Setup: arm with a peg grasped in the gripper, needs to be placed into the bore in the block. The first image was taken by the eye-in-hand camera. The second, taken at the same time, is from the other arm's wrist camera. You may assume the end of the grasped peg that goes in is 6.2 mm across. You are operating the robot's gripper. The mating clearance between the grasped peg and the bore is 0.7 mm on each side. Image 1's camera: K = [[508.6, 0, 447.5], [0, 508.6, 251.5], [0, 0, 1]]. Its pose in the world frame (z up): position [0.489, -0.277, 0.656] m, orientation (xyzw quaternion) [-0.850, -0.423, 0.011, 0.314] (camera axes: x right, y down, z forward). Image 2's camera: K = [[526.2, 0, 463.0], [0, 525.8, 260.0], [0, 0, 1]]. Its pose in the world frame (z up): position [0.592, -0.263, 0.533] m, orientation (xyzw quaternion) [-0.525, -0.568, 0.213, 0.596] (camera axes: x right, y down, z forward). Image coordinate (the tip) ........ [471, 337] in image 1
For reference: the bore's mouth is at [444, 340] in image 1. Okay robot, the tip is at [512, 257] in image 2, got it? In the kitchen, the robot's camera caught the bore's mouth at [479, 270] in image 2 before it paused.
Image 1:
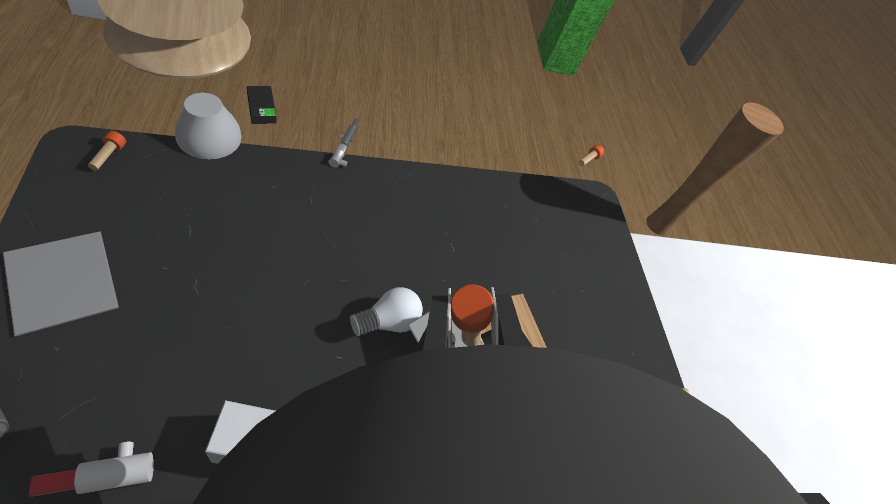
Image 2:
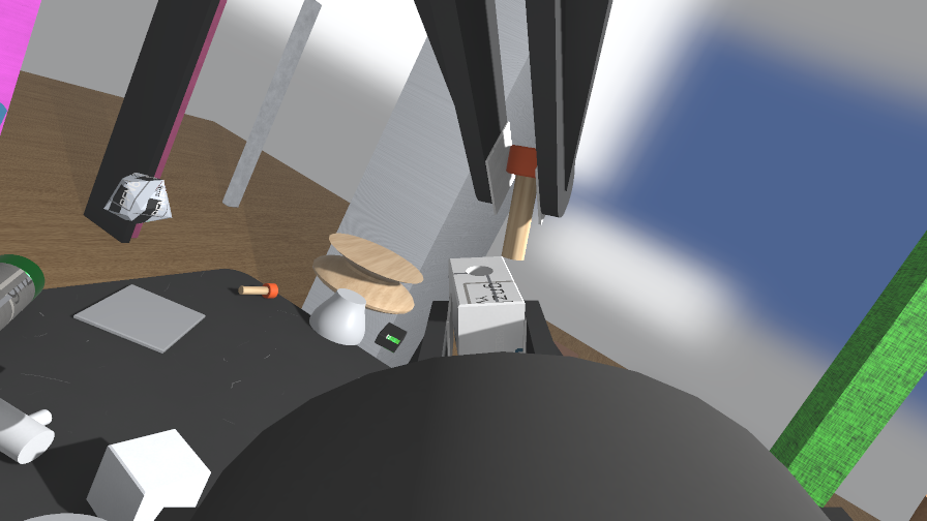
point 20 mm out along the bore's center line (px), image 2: [479, 202]
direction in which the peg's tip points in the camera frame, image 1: [0.03, 0.46, 0.89]
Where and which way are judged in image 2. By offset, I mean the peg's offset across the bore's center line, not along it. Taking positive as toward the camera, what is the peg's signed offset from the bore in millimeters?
+3.2 mm
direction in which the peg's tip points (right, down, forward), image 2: [-0.16, 0.96, 0.21]
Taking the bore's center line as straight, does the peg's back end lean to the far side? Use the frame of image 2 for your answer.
yes
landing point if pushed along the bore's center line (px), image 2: [512, 275]
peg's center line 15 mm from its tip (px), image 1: [471, 321]
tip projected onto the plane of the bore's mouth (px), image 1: [472, 338]
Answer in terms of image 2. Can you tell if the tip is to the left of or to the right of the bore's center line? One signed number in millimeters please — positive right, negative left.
9.1
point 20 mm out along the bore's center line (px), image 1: [434, 333]
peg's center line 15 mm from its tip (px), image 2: [522, 203]
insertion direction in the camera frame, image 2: [0.01, 0.93, 0.36]
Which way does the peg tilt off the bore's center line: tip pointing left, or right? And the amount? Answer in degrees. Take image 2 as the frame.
9 degrees left
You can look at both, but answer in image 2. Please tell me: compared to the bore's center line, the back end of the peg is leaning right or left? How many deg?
9 degrees right
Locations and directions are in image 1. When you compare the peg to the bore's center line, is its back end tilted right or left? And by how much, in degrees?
5 degrees right
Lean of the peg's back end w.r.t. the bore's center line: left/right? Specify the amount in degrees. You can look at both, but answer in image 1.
5 degrees right
